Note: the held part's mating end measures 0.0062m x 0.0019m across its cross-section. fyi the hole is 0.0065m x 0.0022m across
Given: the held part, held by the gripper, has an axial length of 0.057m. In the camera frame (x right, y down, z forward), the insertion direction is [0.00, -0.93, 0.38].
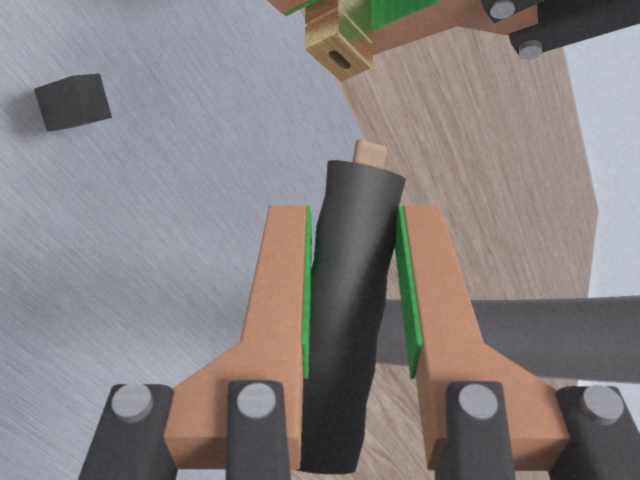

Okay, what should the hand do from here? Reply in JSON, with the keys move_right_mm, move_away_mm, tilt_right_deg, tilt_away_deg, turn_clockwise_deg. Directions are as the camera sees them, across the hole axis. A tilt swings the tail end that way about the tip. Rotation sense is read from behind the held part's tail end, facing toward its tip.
{"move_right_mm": -5.8, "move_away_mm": 4.2, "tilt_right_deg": 11, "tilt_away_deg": -16, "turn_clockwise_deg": 31}
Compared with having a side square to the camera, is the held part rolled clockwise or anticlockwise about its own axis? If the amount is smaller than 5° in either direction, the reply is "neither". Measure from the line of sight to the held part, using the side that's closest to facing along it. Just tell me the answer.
clockwise
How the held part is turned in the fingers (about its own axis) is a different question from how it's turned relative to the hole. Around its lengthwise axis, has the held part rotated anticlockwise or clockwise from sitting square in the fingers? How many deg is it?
22° clockwise
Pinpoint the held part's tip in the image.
x=371, y=144
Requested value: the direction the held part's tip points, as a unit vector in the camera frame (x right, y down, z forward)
[0.17, -0.98, 0.10]
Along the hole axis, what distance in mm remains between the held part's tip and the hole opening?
22.4 mm
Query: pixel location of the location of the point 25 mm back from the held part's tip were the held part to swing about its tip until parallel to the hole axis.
x=376, y=276
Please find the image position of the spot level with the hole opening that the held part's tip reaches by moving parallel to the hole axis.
x=368, y=44
